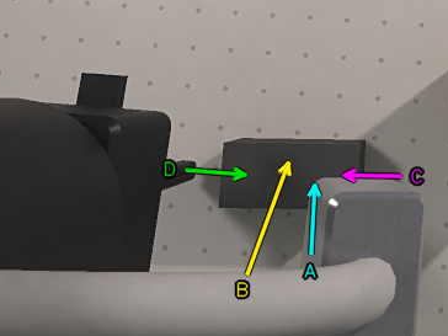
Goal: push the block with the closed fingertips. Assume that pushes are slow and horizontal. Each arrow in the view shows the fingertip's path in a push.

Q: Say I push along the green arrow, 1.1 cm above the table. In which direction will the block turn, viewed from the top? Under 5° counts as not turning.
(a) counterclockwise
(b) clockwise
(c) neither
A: c
